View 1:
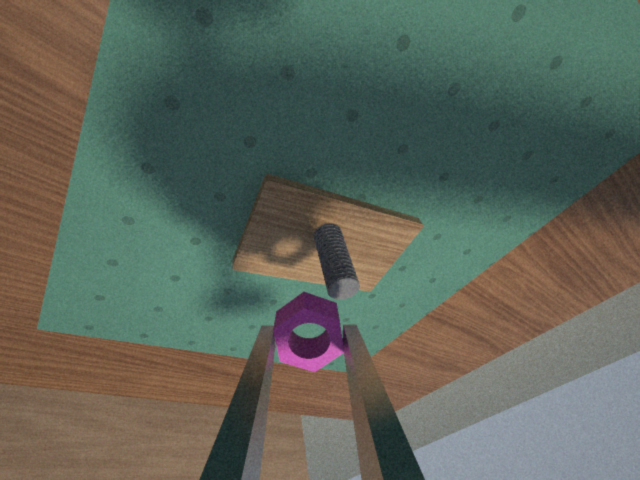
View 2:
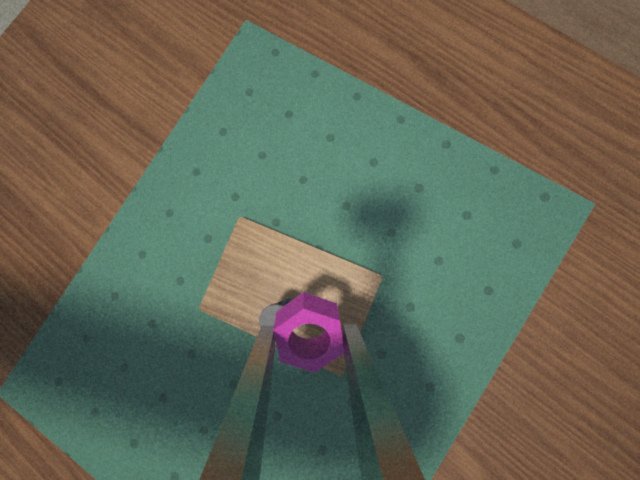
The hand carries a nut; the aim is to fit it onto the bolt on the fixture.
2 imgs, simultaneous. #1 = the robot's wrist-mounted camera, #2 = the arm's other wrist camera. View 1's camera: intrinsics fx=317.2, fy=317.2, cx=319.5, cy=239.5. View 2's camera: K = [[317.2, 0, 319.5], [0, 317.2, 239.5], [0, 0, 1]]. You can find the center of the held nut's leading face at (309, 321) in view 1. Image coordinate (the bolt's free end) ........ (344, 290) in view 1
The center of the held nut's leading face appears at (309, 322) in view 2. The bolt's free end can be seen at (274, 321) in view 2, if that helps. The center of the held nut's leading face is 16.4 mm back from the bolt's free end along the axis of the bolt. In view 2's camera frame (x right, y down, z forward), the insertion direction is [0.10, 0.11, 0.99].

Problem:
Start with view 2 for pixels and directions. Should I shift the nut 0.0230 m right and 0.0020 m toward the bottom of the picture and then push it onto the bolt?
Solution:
No. That move goes the wrong way. Swing the nut's rear end 8° left and 25° toward the top of the picture, pivoting on its leading end. Shift the nut 0.0230 m left and 0.0020 m toward the bottom of the picture. Then slide it straight on.
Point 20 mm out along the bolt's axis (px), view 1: (352, 319)
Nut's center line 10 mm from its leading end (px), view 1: (309, 332)
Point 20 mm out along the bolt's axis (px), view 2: (265, 326)
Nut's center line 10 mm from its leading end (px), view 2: (309, 333)
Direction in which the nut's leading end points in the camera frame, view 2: [-0.04, -0.31, 0.95]
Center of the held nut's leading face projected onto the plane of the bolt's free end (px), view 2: (312, 318)
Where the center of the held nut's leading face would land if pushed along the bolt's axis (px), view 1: (304, 297)
